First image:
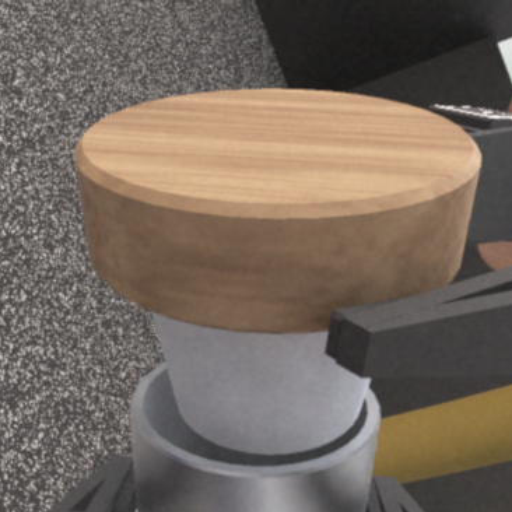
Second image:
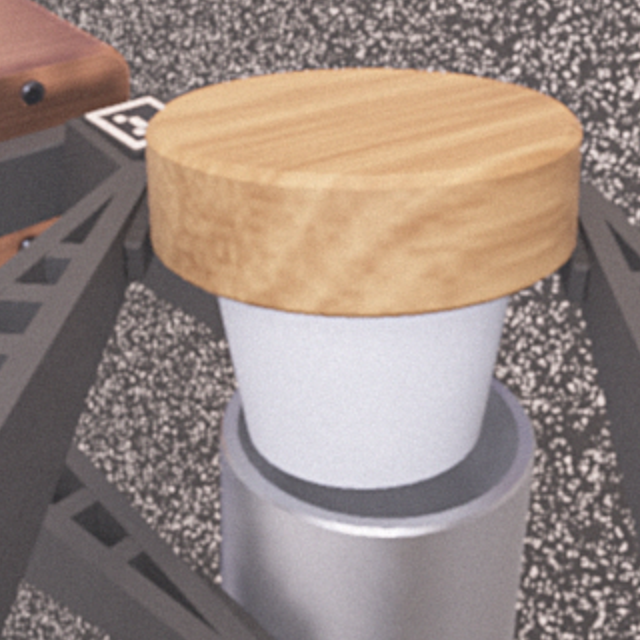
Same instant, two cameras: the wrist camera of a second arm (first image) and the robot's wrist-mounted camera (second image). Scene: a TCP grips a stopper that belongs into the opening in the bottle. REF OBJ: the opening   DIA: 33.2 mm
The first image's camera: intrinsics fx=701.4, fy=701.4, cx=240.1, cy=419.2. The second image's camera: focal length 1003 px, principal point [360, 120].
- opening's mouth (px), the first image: [255, 399]
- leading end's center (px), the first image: [268, 395]
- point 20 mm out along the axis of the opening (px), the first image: [261, 271]
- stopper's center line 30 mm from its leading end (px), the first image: [274, 192]
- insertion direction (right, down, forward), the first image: [-0.03, 0.84, 0.54]
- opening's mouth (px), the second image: [378, 421]
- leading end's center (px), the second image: [364, 417]
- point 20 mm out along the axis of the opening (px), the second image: [386, 269]
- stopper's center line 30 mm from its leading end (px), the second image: [363, 172]
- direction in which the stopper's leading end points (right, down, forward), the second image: [0.00, 0.97, 0.26]
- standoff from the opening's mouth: 1 mm
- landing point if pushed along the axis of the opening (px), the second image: [364, 426]
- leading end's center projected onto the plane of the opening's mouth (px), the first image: [268, 402]

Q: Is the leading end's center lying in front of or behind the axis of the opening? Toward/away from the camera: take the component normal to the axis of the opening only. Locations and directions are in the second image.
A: in front

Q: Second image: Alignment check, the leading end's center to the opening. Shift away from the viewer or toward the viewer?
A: away

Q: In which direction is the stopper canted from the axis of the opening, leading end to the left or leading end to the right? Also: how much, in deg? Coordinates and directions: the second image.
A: right, 3 degrees

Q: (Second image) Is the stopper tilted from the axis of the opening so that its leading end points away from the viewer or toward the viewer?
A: toward

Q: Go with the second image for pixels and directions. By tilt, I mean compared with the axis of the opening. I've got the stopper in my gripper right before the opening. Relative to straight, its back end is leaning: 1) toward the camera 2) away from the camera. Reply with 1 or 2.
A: 2

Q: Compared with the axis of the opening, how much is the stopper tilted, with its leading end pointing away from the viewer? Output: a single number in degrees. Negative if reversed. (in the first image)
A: +5

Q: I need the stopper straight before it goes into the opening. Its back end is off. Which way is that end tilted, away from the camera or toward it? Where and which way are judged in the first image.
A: Toward the camera.
